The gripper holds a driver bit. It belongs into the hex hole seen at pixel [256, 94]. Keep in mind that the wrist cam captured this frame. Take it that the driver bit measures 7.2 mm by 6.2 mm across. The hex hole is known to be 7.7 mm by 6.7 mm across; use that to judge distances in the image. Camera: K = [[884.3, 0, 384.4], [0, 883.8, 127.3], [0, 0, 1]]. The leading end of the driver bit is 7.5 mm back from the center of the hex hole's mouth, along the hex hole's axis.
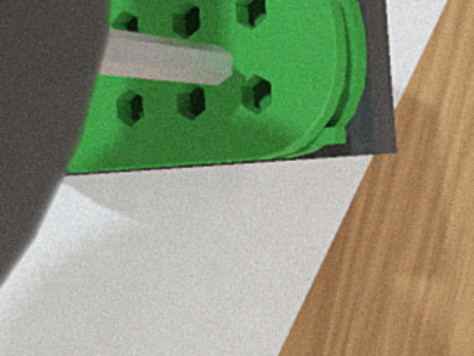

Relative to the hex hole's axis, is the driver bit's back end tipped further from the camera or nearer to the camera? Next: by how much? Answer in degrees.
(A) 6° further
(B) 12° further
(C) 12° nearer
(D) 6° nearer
A
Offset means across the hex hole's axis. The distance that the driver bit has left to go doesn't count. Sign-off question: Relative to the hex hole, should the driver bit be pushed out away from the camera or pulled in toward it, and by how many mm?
In toward the camera, 3.4 mm
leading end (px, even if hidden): (219, 65)
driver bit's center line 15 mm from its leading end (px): (160, 58)
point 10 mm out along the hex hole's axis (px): (225, 92)
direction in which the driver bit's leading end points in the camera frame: [0.49, 0.02, 0.87]
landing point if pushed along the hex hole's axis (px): (242, 68)
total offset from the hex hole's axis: 5.8 mm
